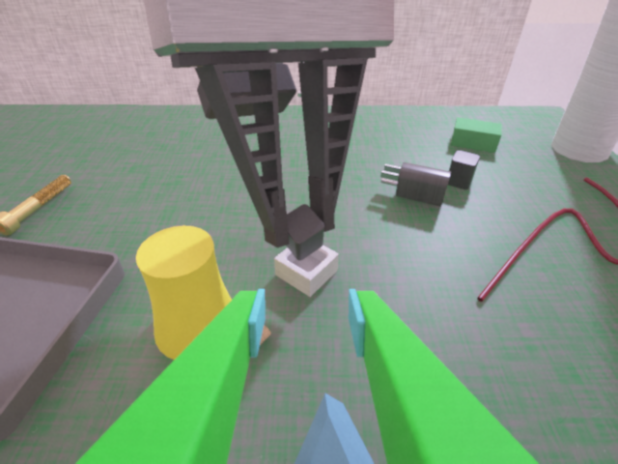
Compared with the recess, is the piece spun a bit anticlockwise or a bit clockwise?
clockwise
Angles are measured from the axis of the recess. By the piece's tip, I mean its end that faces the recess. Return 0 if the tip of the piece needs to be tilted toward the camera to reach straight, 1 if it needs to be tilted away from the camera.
0
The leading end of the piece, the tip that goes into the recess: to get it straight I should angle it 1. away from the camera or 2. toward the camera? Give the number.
2
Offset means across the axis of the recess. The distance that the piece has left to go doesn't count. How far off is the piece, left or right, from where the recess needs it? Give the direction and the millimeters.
2.9 mm left
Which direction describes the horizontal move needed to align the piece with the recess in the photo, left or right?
Right
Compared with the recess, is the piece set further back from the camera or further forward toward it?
Further forward
